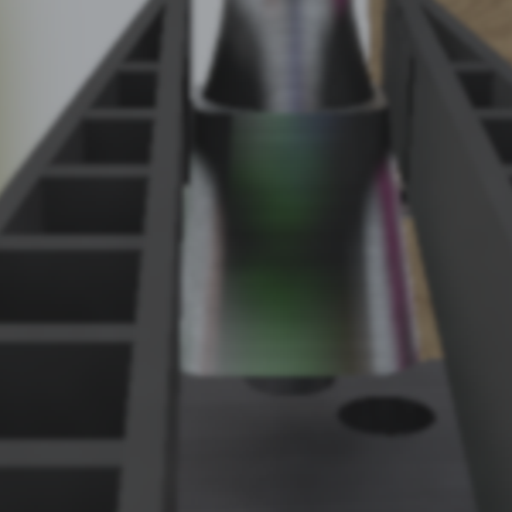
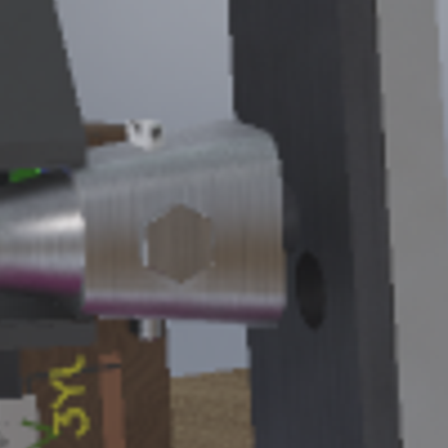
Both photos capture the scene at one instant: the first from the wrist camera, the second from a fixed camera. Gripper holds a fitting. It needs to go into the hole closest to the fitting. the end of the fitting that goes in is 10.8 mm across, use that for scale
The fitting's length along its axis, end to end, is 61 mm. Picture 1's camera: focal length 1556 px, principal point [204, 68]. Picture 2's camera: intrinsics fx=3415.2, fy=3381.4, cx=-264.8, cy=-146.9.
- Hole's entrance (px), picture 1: [386, 415]
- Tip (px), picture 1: [289, 378]
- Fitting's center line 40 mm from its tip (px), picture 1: [288, 26]
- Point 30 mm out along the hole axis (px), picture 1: [388, 154]
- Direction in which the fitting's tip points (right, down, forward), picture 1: [0.01, 0.98, 0.19]
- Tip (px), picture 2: [285, 218]
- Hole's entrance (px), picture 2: [310, 290]
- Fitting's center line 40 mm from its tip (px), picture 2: [10, 239]
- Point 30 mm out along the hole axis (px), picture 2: [106, 307]
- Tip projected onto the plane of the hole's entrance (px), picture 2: [311, 216]
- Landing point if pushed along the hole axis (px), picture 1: [289, 411]
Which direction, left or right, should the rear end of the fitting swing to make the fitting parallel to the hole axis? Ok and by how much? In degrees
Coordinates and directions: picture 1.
0°
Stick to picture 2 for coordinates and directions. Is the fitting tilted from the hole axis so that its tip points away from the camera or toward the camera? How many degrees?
0°
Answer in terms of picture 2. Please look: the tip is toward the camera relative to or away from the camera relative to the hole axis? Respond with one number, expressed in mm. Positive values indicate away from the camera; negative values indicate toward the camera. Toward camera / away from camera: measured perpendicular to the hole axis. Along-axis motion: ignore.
-3.4
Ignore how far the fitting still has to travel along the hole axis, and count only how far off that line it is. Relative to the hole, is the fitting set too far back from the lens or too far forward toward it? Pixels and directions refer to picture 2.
Too far forward toward the lens, 3.4 mm.
